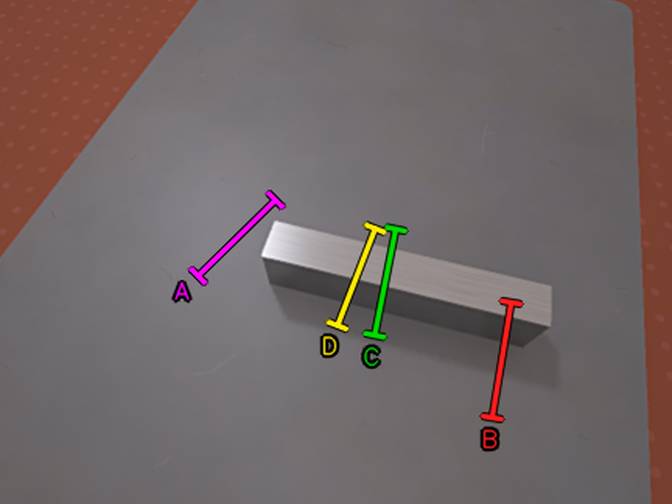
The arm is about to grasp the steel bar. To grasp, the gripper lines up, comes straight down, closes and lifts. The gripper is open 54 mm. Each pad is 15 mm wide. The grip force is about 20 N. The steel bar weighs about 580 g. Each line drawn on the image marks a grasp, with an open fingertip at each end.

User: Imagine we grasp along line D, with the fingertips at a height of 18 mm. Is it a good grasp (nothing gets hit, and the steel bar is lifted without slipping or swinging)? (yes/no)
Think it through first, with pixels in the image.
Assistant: Open fingertips: (337, 325) and (375, 228)
Way in: clear.
The fingers overlap it by 13 mm from their tips.
Width at the pads: 20 mm
Once gripped, the pads press on it about 5° from head-on.
Weight: about 580 g
Center of mass: (399, 284), 20 mm horizontally from the middle of where it's gripped
The pads can hold that.
Answer: yes
